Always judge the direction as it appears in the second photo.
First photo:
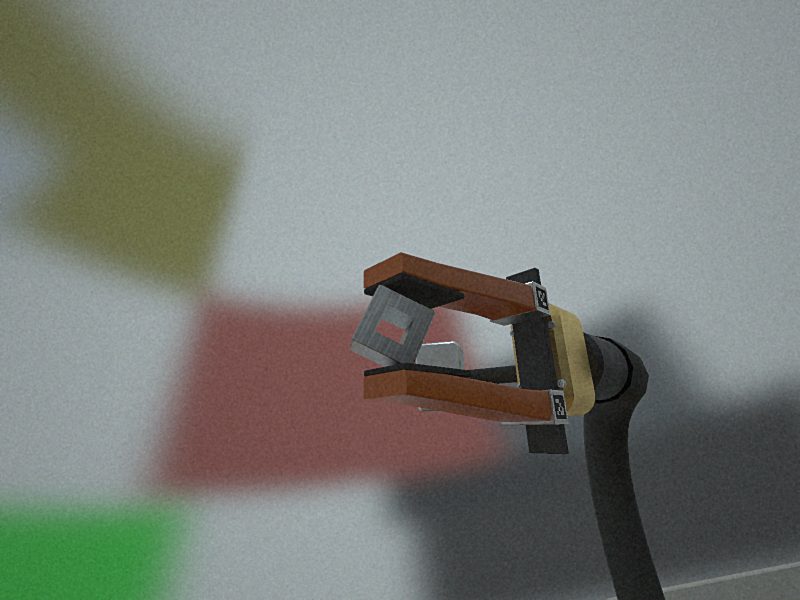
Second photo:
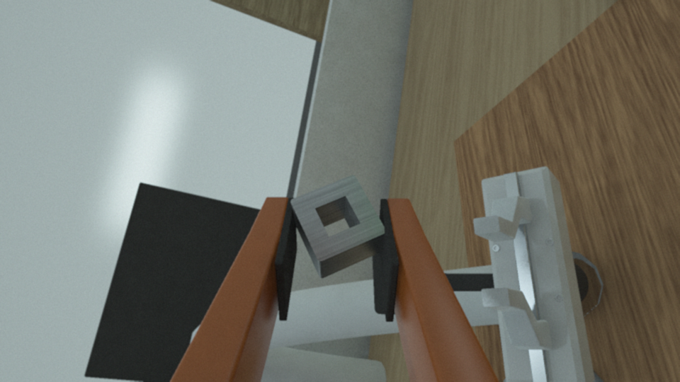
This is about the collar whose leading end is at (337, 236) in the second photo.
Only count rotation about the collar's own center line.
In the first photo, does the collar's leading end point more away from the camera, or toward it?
toward
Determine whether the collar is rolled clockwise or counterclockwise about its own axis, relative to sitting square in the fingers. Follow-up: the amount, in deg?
counterclockwise, 26°
